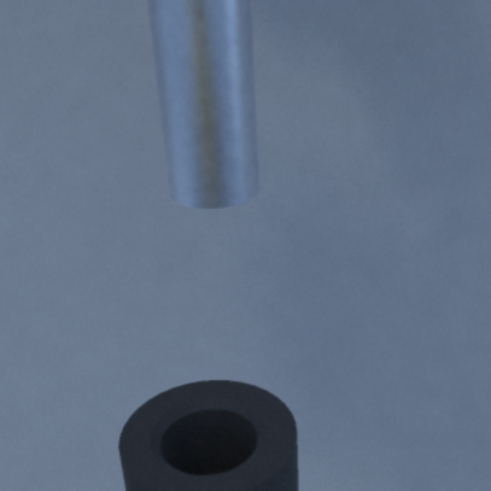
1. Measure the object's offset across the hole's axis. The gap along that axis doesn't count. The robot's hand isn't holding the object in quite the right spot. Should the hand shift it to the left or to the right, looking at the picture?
It should shift it to the left.
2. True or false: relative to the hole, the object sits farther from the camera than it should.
True
